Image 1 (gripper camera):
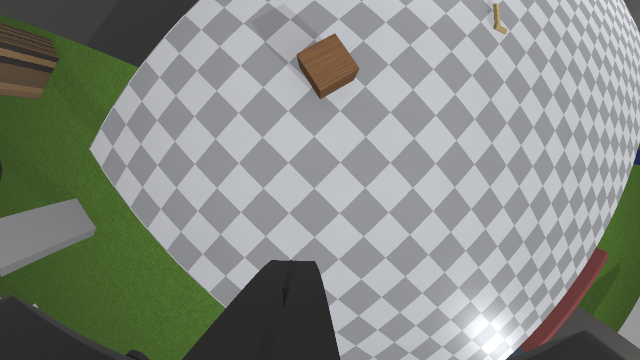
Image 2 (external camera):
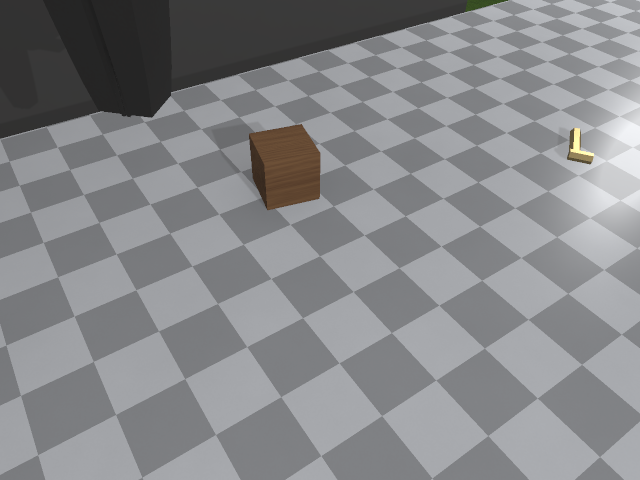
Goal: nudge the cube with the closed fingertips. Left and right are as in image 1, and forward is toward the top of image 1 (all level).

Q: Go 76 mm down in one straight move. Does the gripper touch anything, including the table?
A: No
